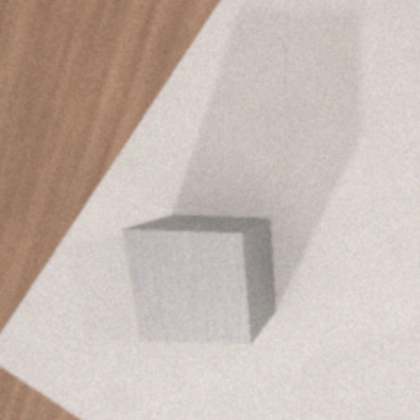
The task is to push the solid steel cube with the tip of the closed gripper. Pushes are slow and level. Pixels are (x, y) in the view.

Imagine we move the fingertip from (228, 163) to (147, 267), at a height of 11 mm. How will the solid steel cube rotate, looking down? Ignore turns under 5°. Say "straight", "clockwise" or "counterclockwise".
counterclockwise
